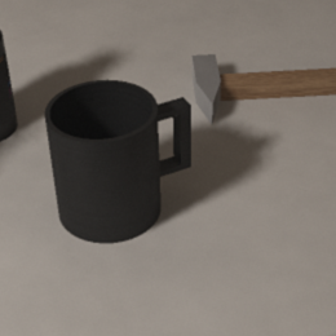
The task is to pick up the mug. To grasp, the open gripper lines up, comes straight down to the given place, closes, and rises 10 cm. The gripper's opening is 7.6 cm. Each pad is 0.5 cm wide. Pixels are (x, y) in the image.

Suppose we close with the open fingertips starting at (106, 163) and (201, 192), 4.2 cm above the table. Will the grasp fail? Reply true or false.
false
